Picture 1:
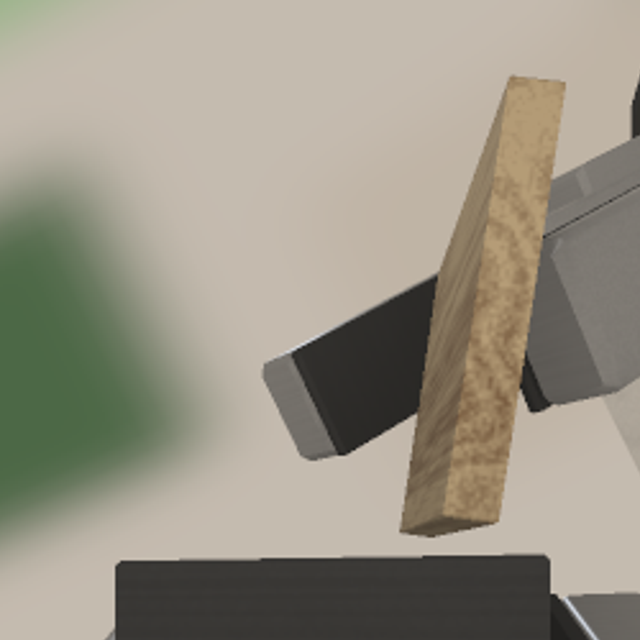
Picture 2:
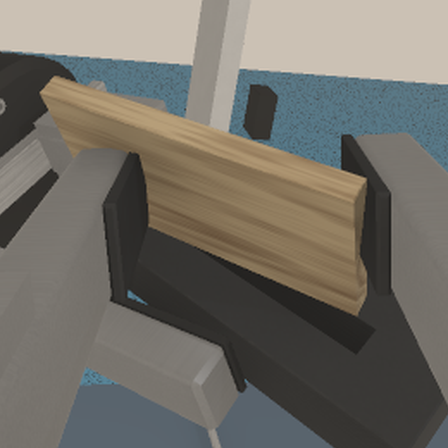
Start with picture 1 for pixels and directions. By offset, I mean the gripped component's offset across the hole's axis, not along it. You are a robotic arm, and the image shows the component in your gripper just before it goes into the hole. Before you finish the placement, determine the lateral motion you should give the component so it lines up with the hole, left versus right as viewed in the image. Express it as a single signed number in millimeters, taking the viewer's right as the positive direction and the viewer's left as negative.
-1.7 mm
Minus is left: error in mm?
1.7 mm
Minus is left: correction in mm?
-1.7 mm
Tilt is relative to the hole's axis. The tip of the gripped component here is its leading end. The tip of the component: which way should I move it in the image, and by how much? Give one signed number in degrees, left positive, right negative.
-9°
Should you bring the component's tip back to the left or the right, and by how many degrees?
The right, 9°
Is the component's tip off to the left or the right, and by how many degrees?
The left, 9°
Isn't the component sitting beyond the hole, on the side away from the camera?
No
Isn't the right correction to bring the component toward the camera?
No
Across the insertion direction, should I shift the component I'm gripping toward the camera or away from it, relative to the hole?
I should shift it away from the camera.
